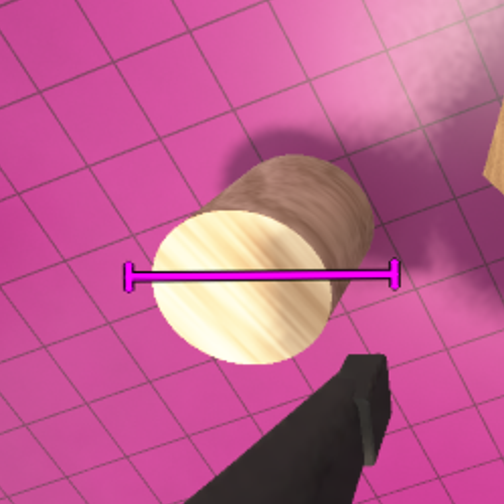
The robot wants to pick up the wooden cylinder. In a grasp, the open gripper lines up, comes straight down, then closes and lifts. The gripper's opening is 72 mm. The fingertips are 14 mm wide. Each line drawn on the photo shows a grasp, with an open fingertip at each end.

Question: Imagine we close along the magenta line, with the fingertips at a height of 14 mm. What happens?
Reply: It's held firmly, and lifts cleanly.
